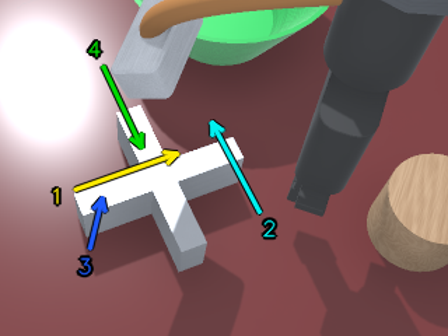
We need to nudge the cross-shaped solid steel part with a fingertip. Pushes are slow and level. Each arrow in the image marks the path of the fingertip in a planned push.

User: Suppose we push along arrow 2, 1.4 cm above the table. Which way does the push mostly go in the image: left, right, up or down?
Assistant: up

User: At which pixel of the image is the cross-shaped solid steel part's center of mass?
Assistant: (159, 187)

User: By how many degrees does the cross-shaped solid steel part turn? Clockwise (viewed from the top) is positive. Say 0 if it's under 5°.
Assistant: -38
